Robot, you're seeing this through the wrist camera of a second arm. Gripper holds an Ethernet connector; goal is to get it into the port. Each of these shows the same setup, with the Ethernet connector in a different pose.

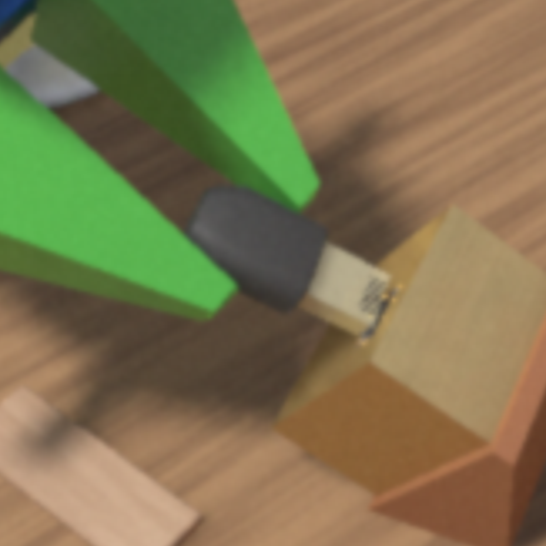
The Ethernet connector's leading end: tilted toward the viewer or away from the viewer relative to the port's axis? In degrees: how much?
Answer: away, 5.6°
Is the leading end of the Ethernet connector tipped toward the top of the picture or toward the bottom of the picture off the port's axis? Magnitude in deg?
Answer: up, 7.9°
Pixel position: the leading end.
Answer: (374, 305)
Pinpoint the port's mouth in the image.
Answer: (377, 316)

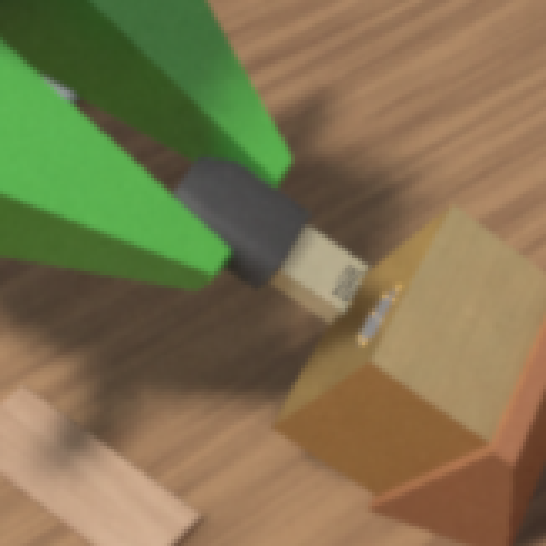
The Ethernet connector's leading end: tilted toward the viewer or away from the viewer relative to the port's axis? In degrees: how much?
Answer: toward, 0.5°
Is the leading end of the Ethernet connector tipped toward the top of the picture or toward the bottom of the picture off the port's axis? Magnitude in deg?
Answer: up, 1.1°
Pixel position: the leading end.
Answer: (350, 295)
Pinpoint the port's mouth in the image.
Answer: (377, 316)

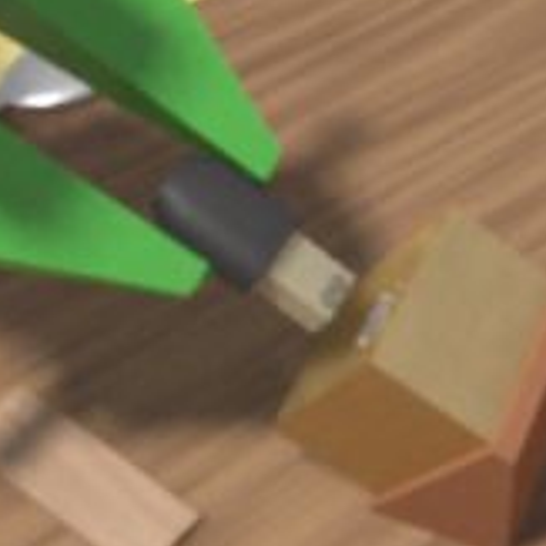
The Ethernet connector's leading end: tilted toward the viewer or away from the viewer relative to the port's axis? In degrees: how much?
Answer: away, 0.2°
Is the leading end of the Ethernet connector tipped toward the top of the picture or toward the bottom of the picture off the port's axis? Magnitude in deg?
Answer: down, 2.7°
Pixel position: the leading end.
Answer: (335, 305)
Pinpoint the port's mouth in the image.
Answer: (377, 316)

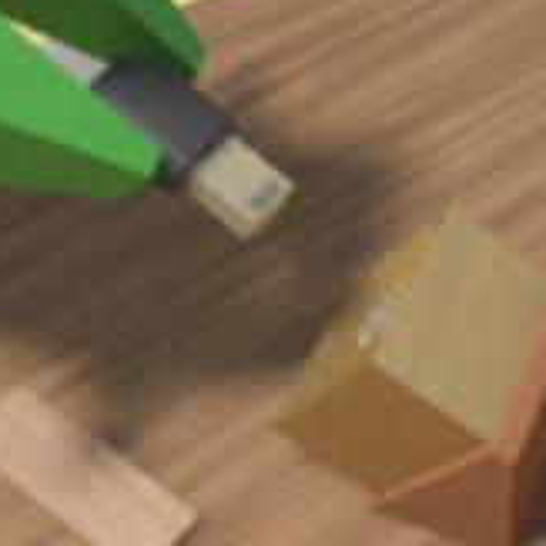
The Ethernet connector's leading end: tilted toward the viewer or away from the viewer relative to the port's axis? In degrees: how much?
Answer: toward, 11.9°
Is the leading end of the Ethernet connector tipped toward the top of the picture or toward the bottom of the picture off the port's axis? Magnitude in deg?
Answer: down, 4.1°
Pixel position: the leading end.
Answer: (270, 213)
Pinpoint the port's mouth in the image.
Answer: (377, 316)

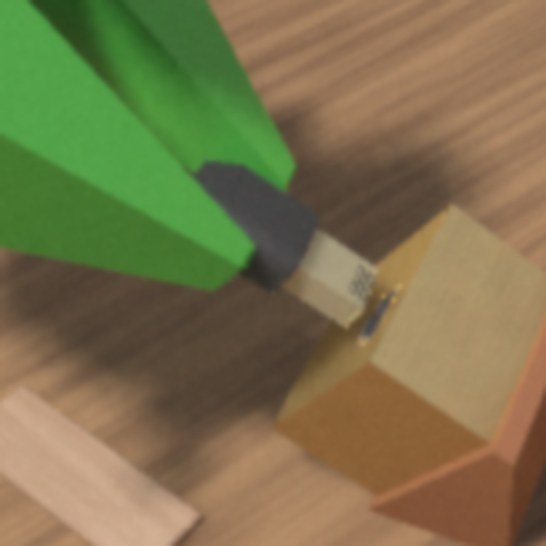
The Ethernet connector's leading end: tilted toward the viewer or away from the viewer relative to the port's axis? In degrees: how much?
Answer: away, 2.4°
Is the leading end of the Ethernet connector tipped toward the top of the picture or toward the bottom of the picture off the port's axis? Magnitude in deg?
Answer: up, 1.8°
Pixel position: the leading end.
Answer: (362, 298)
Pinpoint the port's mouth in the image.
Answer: (377, 316)

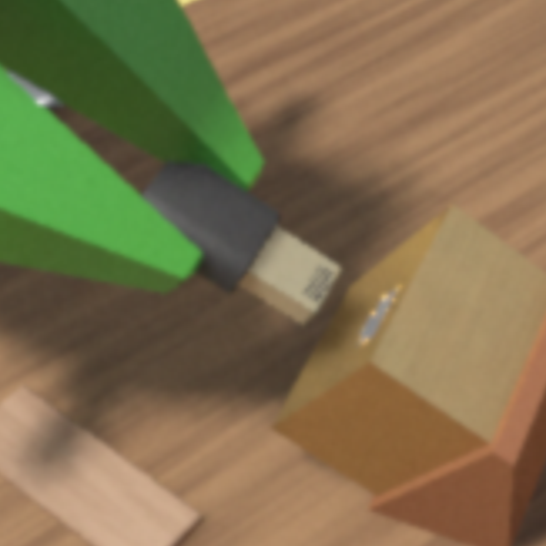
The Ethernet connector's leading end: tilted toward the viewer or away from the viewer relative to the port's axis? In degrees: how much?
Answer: toward, 3.5°
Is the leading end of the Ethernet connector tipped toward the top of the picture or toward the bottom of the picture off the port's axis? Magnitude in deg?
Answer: up, 2.3°
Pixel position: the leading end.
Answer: (322, 296)
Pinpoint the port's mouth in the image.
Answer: (377, 316)
